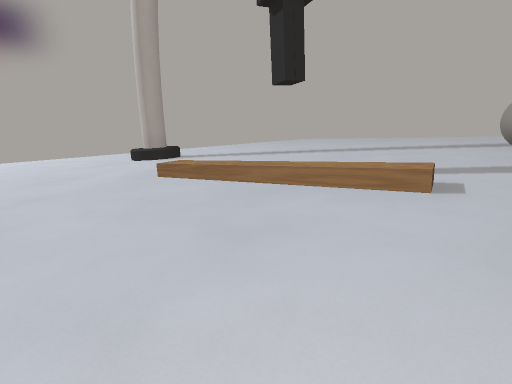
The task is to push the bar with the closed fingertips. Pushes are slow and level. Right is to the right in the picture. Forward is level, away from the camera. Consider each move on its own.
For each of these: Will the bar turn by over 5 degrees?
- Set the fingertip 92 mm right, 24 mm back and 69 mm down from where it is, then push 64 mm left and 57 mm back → Yes
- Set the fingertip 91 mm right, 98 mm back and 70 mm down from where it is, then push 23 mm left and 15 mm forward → No
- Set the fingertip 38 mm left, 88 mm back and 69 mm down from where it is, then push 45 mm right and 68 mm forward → Yes
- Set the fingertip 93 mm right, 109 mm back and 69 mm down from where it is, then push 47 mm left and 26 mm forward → No
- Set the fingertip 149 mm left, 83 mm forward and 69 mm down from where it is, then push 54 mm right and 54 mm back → No
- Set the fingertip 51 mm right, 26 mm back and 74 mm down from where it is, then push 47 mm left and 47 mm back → Yes
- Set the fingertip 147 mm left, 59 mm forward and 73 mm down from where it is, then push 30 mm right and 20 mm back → No
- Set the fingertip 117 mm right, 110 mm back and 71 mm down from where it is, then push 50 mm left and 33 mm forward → No
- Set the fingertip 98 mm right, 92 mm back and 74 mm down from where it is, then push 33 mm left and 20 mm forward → No
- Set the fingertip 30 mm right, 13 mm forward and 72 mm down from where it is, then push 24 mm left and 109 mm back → Yes
